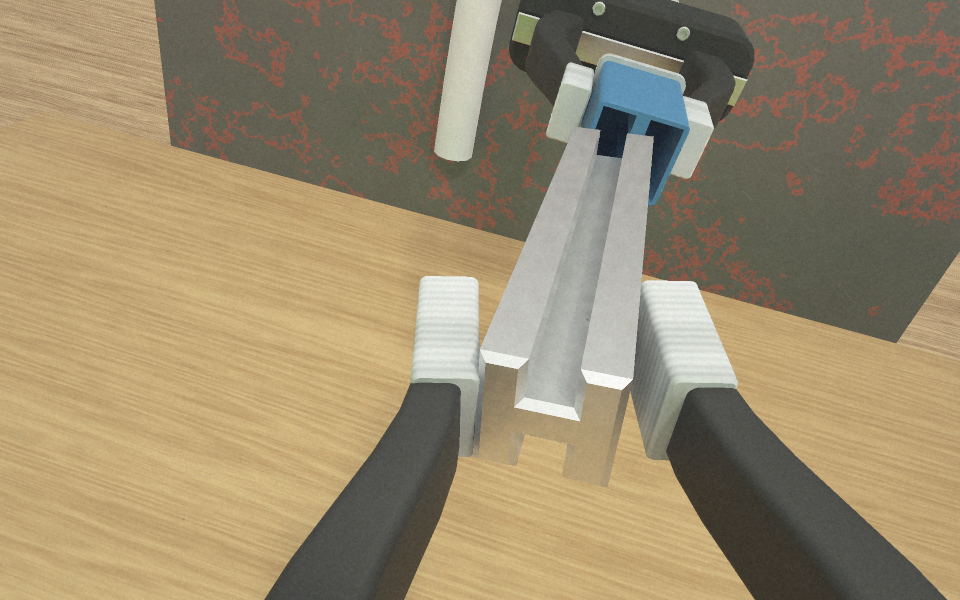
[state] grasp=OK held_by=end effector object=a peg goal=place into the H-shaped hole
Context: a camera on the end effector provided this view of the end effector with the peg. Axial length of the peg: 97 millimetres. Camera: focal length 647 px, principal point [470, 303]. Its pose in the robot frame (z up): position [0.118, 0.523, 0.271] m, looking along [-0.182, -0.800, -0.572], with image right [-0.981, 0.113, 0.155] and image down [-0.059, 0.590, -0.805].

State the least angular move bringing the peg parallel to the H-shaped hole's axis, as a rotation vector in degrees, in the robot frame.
[-2, 1, 4]
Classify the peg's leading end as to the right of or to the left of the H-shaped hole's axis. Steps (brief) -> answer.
Tip at [607, 167], H-shaped hole at [628, 155]
Gap along the axis ≈ 13.7 mm
Pushed straight in, it lands at [609, 147]
Its miss has a component of 19.7 px to the left
Scale that way ≈ 3.8 px/mm
Offset = 19.7 / 3.8 = 5.2 mm
Answer: Left
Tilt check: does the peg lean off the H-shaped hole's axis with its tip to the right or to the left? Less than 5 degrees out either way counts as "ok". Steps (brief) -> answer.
Tip at [607, 167]
50 mm back along its center line: [585, 258]
If it were straight, that would be at [600, 272]
The difference has a component of 15.5 px to the left
At about 5.33 px/mm, that's 15.5 / 5.33 = 2.9 mm
Its rear end leans asin(2.9 / 50) = 3° that way, so its tip points to the right
Answer: ok
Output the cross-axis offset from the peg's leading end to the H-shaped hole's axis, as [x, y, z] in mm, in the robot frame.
[-5.4, 1.7, -1.2]
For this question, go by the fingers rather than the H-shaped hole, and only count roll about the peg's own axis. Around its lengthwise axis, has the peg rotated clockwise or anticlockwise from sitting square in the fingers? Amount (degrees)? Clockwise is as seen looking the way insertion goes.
1 degree clockwise
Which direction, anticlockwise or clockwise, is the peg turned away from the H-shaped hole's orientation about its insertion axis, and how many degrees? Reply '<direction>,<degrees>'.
anticlockwise,11
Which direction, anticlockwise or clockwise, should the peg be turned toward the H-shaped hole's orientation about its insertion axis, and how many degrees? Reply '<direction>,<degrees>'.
clockwise,11
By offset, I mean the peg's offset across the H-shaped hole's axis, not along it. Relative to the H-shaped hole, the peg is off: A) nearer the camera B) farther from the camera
A
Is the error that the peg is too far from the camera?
No
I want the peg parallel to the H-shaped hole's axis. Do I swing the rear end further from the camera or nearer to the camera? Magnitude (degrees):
3 degrees further
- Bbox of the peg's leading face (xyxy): [570, 131, 648, 202]
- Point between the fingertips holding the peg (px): [553, 319]
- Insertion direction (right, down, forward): [0.20, -0.57, 0.80]
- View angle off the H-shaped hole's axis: 22 degrees
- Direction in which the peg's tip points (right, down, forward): [0.26, -0.52, 0.82]
